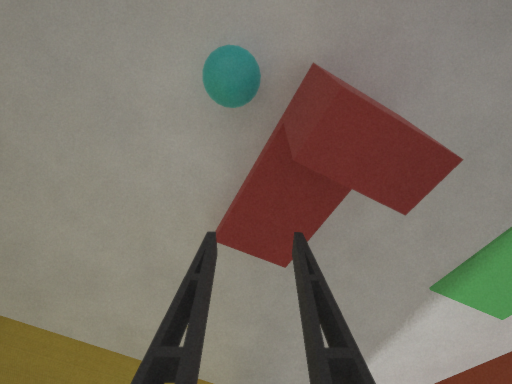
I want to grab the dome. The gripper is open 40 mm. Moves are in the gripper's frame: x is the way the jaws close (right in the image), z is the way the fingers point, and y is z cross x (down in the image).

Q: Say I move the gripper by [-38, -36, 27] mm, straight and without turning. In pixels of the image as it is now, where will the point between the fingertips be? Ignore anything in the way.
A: [183, 157]

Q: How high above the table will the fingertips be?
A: 18 mm

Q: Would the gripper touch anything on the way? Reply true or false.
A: false

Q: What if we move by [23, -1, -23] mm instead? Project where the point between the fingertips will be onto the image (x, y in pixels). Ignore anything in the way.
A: [305, 278]

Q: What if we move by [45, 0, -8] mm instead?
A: [344, 254]

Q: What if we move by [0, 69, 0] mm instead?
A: [254, 319]

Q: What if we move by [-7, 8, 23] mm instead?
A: [243, 226]

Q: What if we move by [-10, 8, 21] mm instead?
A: [237, 228]
